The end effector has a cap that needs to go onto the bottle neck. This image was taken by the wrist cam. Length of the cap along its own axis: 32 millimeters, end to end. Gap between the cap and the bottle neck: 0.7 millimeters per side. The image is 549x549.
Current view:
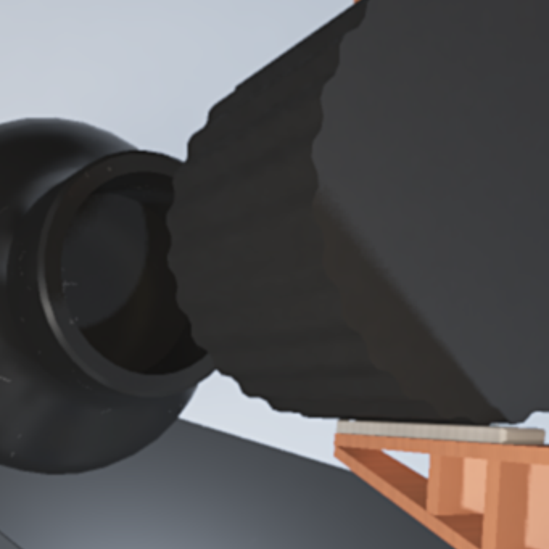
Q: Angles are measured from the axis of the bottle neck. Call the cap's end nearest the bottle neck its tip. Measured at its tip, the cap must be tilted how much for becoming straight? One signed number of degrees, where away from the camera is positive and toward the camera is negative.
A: -4°
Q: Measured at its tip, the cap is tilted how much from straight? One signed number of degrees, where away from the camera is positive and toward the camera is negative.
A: +4°
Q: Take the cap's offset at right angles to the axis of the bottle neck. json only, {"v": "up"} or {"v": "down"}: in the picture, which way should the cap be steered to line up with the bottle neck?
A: {"v": "up"}
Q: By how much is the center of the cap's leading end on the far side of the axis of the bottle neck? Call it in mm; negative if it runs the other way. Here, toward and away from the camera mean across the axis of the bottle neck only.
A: 8.8
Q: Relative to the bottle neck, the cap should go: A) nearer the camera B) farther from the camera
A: A
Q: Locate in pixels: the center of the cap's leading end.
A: (321, 245)
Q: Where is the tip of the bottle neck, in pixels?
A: (154, 274)
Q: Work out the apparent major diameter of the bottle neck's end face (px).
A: 240 px
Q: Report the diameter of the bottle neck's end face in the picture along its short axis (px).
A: 204 px
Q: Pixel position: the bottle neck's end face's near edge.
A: (49, 302)
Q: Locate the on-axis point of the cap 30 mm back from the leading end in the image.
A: (489, 198)
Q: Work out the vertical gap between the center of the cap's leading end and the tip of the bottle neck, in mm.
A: 34.2 mm
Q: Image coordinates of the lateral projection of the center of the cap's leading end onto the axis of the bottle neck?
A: (270, 241)
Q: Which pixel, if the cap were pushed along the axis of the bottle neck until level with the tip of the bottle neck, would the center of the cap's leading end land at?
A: (197, 277)
